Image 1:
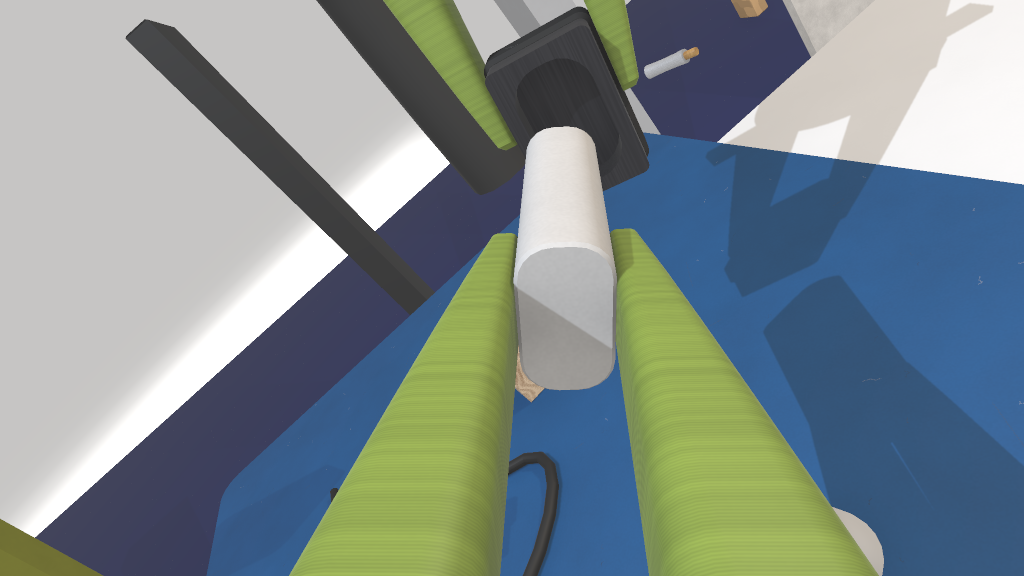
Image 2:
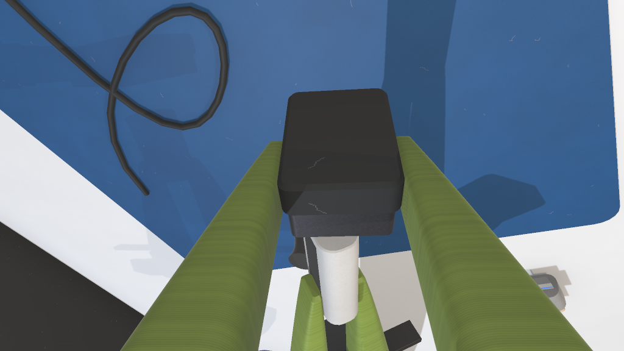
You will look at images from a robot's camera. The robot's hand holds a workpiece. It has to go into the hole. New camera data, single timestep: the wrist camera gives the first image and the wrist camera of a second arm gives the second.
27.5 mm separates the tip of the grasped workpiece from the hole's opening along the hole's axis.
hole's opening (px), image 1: (569, 125)
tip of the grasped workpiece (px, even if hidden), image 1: (562, 186)
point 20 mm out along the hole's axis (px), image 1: (571, 148)
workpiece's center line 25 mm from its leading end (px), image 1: (563, 228)
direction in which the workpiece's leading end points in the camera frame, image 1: [0.05, -0.53, 0.85]
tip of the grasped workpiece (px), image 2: (328, 220)
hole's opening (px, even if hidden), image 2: (340, 183)
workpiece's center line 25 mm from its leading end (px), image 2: (330, 254)
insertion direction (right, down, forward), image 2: [-0.07, -0.72, -0.69]
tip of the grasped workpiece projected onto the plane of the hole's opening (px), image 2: (324, 172)
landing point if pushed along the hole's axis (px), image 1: (560, 150)

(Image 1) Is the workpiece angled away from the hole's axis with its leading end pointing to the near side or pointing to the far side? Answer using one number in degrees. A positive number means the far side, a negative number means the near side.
0.0

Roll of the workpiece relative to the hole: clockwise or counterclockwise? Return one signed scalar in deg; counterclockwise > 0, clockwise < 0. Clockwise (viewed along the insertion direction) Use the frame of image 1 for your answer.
-24.4

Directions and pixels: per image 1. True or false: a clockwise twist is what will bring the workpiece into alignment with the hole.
False

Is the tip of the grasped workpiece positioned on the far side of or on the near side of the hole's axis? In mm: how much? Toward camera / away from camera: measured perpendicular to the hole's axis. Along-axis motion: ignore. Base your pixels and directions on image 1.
7.6 mm to the far side

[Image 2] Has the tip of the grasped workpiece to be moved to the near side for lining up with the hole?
yes
